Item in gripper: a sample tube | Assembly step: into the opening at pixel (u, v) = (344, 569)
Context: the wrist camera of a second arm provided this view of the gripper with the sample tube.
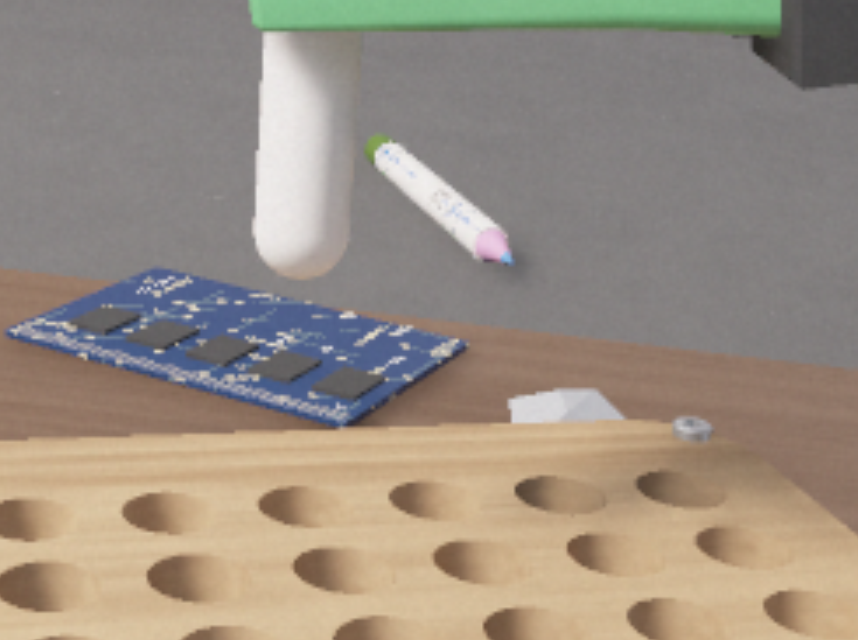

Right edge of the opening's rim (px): (395, 574)
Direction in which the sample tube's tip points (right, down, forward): [-0.05, 0.95, 0.30]
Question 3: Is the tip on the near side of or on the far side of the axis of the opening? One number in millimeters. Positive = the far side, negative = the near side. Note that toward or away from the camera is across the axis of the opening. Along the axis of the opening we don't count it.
2.4
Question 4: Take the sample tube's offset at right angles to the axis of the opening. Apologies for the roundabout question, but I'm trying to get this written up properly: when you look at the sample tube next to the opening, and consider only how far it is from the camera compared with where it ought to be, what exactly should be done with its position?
Move it closer to the camera
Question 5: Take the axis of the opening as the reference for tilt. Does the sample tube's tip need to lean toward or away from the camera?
It needs to lean away from the camera.
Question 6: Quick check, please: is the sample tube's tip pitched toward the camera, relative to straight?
Yes
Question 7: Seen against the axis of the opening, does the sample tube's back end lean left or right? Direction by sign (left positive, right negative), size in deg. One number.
1
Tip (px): (298, 277)
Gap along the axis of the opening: 27.3 mm
